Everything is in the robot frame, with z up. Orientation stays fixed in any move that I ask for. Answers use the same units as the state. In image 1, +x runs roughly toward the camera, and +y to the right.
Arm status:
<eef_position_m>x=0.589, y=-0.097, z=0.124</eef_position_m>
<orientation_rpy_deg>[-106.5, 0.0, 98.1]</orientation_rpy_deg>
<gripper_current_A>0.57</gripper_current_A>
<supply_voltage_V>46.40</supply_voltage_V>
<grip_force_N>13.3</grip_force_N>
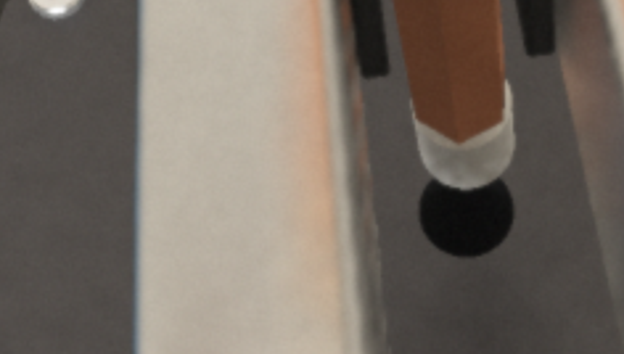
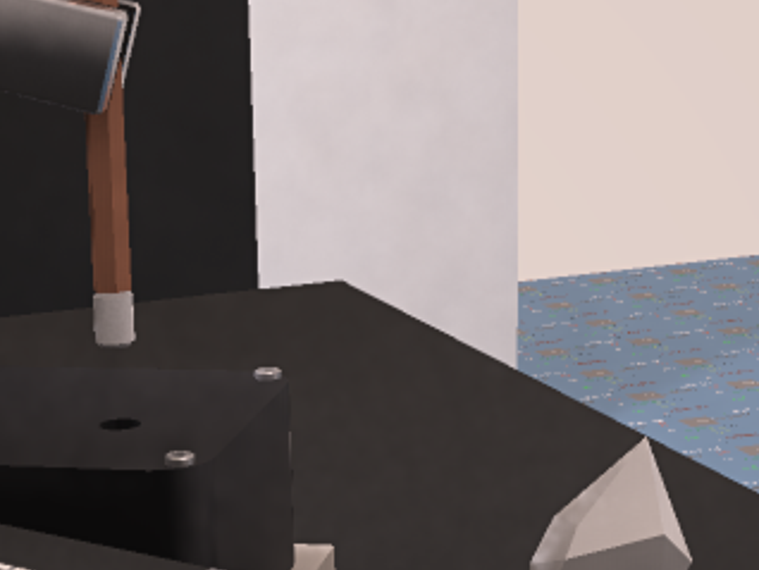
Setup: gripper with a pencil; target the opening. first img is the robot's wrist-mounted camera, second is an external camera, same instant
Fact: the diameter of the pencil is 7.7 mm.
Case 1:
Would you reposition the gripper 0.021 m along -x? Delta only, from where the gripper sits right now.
x=-0.021, y=0.000, z=0.000
